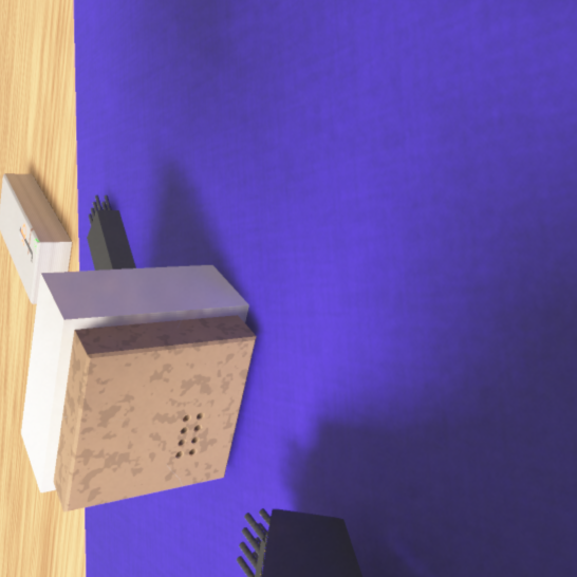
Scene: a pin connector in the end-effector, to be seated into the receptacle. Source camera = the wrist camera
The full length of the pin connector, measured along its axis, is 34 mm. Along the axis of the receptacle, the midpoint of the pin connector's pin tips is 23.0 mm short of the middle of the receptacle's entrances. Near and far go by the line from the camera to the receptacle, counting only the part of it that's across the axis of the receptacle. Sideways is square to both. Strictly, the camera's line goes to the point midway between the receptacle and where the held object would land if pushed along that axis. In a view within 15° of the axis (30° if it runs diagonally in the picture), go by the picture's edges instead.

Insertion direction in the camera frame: [-0.48, -0.37, 0.80]
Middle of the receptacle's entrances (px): (190, 435)
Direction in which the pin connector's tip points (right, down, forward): [-0.53, -0.29, 0.80]
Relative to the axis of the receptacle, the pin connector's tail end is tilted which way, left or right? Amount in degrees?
Right, 4°
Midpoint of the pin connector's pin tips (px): (250, 535)
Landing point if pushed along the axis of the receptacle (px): (190, 435)
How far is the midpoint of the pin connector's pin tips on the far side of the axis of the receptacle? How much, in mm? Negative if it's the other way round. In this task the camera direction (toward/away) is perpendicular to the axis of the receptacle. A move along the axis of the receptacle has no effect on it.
0.0
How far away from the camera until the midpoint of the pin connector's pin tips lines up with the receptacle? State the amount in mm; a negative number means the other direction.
0.0
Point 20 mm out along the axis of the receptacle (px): (241, 519)
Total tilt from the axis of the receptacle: 5°
